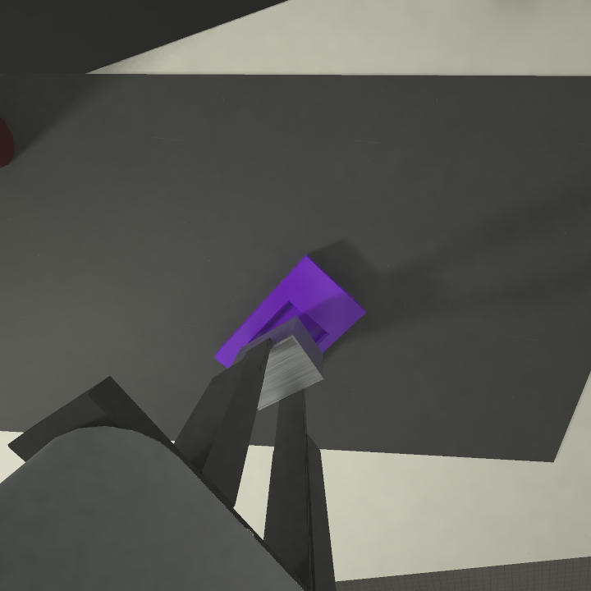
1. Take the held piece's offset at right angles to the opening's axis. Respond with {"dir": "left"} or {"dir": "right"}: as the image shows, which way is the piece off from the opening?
{"dir": "left"}
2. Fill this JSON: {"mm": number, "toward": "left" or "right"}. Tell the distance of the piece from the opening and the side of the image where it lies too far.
{"mm": 1.5, "toward": "left"}
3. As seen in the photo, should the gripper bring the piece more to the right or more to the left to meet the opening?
It should bring it more to the right.
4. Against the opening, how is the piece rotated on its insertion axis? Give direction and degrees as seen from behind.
Clockwise 15°
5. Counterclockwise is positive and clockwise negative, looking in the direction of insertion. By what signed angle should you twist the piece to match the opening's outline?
+15°
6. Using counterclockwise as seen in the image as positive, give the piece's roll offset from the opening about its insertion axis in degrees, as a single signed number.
-15
